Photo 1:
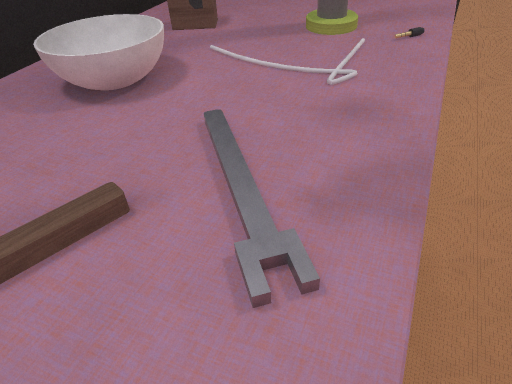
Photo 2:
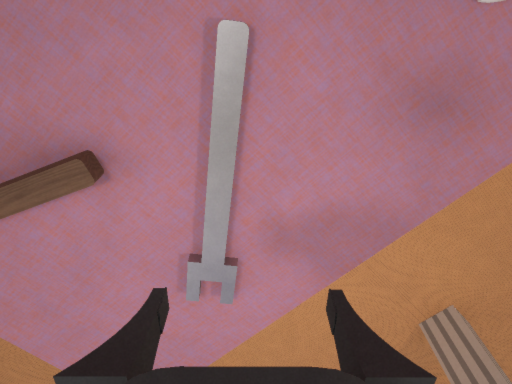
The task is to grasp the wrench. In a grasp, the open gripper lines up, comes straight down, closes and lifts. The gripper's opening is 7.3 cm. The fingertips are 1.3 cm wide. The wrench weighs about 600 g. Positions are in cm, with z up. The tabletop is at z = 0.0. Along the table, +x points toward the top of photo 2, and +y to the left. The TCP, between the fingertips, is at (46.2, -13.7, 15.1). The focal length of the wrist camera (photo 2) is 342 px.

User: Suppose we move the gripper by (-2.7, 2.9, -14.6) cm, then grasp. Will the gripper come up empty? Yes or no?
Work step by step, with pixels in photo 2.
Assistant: Open fingertips: (175, 199) and (258, 200)
Their height above the table: 0.5 cm
Way in: clear.
The fingers overlap it by 0.8 cm from their tips.
Width at the pads: 2.2 cm
Once gripped, the pads press on it about 5° from head-on.
Weight: about 600 g
Center of mass: (218, 198), 0.2 cm horizontally from the middle of where it's gripped
The pads can hold that.
Answer: No

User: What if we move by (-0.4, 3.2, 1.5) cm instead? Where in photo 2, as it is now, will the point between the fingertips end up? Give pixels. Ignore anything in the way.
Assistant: (172, 331)

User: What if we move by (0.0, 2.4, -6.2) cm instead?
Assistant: (210, 225)
